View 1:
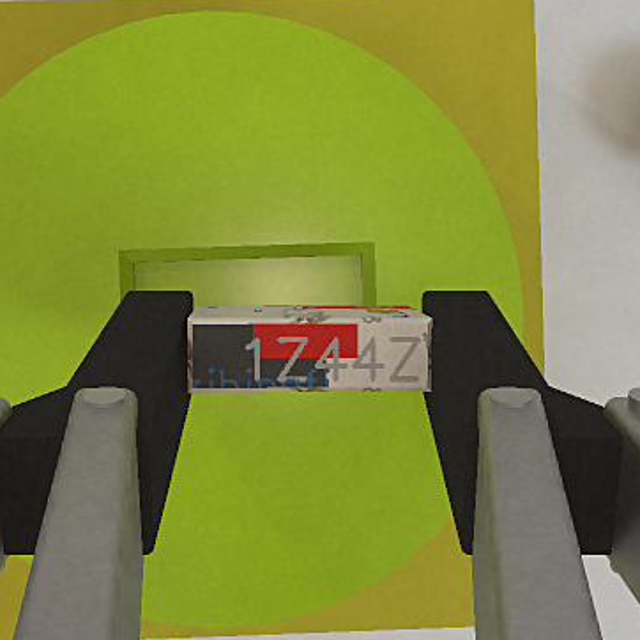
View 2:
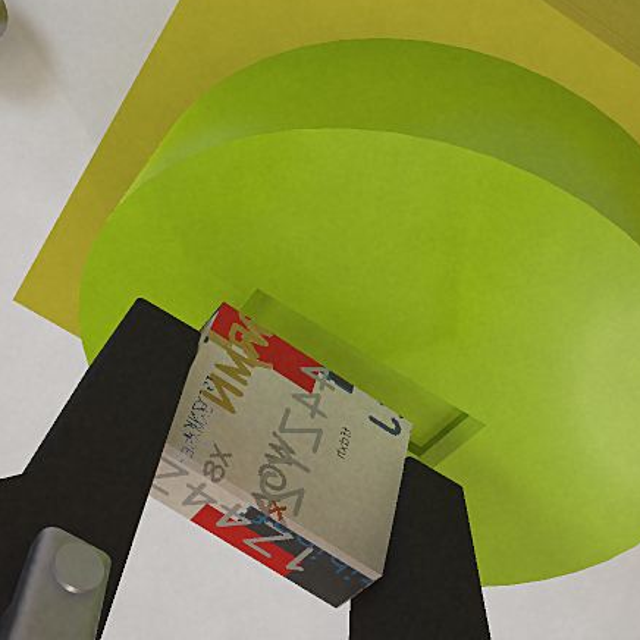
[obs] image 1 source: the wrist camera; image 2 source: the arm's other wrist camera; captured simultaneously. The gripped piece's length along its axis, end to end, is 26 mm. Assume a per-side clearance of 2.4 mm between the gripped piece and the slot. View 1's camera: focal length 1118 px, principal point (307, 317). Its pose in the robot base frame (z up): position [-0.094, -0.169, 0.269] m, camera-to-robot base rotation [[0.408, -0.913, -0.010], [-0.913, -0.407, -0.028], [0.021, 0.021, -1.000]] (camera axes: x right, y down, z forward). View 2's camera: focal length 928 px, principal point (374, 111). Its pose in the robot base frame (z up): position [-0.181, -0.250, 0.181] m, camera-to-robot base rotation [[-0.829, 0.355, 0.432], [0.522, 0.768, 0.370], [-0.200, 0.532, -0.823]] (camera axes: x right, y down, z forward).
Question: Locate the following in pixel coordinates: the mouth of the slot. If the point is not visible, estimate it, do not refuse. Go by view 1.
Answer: (248, 303)
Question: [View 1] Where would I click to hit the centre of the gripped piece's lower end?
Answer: (302, 337)
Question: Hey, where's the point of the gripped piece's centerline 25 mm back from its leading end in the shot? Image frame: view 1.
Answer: (310, 355)
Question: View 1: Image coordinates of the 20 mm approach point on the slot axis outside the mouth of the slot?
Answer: (244, 304)
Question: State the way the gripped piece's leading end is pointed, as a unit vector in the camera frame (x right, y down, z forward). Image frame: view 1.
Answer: [-0.04, -0.08, 1.00]
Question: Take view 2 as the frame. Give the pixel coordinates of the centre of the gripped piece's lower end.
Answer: (302, 378)
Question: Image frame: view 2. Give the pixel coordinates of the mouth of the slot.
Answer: (343, 388)
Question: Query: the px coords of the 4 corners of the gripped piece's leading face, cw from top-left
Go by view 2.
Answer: (227, 303), (406, 419), (374, 448), (199, 336)
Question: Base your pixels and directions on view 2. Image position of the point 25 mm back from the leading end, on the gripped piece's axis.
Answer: (251, 524)
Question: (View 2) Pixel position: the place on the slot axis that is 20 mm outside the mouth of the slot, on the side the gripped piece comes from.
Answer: (311, 499)
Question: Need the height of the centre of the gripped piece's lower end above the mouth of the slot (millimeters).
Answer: 7.1 mm
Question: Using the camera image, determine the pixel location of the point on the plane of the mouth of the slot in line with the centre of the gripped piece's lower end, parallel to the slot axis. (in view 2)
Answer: (315, 343)
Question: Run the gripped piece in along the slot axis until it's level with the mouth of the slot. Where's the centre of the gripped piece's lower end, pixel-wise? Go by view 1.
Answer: (302, 336)
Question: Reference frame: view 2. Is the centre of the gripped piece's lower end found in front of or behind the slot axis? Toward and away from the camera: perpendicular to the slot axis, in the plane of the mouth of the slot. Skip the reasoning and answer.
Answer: In front
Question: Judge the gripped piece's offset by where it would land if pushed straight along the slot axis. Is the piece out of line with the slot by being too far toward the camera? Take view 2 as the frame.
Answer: Yes
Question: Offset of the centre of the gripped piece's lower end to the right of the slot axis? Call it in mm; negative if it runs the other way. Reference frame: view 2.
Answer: -6.4
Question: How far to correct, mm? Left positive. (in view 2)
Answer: -6.4 mm
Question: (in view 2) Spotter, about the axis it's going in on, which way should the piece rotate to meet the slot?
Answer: Counterclockwise
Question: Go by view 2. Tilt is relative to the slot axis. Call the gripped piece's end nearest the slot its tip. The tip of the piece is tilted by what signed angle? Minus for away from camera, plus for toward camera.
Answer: -3°
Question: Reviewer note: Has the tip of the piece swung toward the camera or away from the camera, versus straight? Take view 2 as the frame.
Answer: The tip has swung 3° away from the camera.
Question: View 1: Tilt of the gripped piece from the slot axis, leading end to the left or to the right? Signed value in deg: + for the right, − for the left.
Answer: -1
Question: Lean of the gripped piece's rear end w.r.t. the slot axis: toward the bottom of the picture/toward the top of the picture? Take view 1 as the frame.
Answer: Down
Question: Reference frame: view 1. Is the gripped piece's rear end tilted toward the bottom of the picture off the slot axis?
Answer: Yes
